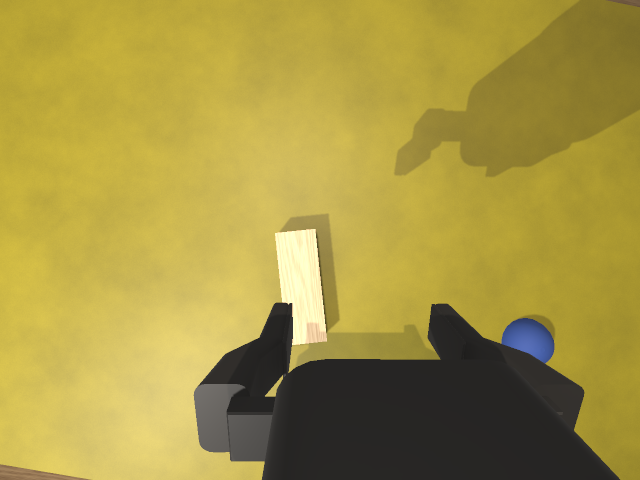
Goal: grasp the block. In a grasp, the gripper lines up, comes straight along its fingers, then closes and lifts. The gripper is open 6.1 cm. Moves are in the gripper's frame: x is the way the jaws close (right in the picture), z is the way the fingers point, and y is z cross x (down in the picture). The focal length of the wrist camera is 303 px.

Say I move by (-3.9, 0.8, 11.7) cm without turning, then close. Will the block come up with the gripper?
No

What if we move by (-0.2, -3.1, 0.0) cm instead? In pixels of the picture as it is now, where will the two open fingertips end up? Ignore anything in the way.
(288, 253) and (433, 254)

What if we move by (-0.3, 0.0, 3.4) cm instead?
(291, 288) and (401, 289)

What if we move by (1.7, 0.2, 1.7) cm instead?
(328, 306) and (449, 307)

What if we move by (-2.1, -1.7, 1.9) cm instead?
(251, 267) and (375, 268)

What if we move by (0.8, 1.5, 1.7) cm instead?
(310, 329) and (429, 329)

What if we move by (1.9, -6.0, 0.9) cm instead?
(338, 181) and (481, 183)

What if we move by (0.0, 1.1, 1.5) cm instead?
(296, 325) and (416, 325)

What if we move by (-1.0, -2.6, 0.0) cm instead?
(268, 264) and (412, 265)
